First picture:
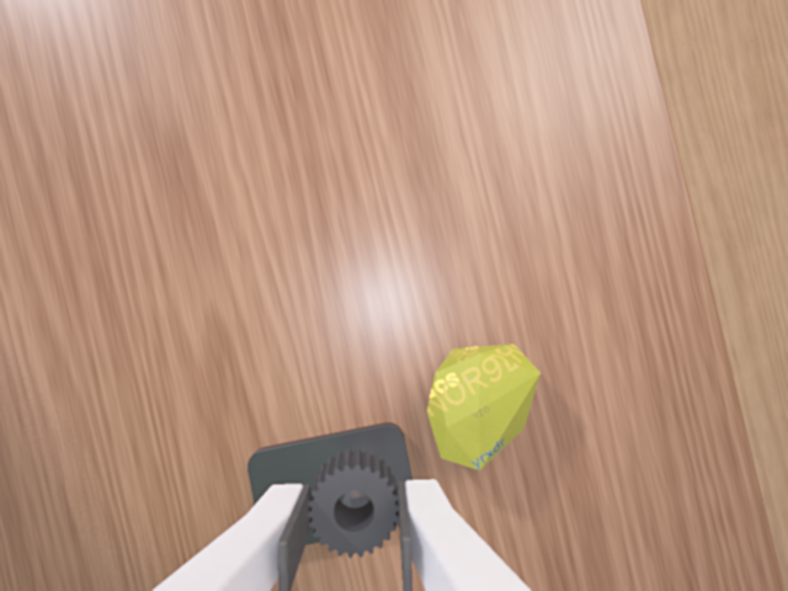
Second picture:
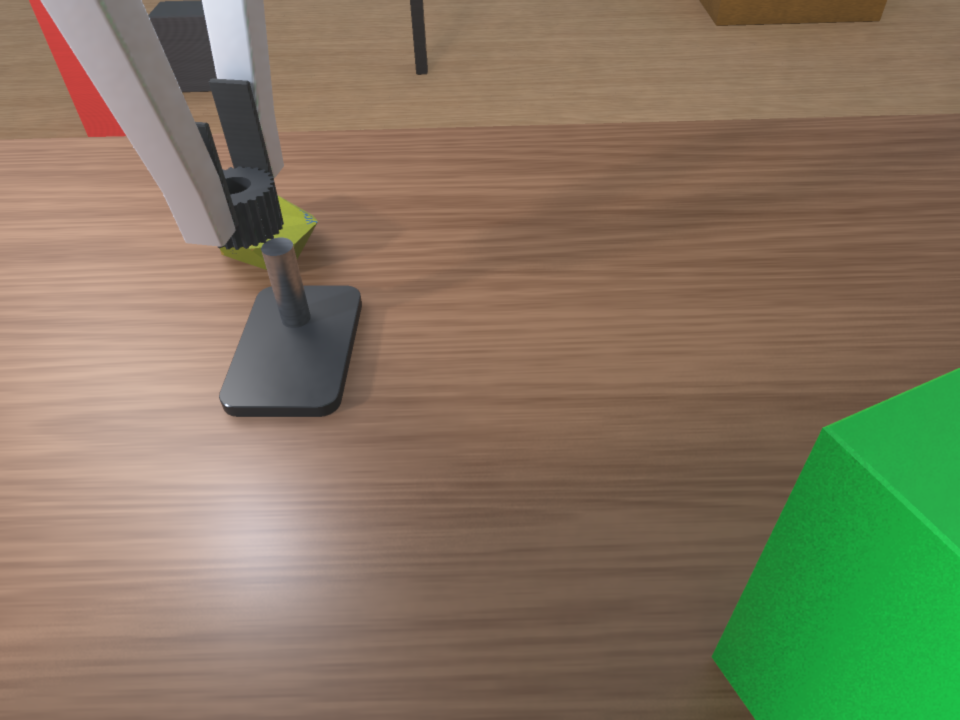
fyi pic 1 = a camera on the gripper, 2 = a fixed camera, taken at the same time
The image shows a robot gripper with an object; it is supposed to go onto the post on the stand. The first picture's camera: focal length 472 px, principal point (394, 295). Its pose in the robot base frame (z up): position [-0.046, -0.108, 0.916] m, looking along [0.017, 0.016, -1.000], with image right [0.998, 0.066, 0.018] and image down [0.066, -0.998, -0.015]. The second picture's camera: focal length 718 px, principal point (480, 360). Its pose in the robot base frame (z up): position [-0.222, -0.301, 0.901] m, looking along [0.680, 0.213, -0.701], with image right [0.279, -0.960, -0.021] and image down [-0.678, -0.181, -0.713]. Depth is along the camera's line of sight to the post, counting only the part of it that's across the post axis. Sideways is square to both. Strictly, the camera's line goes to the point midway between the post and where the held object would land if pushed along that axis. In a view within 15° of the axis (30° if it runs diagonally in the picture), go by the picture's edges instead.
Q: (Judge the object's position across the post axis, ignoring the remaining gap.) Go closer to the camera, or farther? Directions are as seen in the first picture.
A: Farther.
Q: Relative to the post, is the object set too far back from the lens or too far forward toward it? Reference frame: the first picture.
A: Too far forward toward the lens, 10.2 mm.
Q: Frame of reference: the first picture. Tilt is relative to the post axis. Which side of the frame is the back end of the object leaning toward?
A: Right
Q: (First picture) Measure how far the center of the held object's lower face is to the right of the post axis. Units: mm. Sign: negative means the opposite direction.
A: -1.6
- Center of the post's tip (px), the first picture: (356, 513)
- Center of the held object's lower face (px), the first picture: (355, 489)
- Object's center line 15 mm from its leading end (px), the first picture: (354, 510)
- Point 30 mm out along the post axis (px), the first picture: (349, 564)
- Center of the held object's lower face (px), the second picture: (244, 228)
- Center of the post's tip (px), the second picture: (277, 246)
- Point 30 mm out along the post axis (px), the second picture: (255, 166)
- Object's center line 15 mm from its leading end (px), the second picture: (233, 187)
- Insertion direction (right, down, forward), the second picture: [0.02, 0.71, 0.70]
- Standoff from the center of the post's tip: 6.2 mm
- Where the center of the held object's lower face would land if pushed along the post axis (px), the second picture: (248, 243)
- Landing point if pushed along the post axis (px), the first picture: (356, 481)
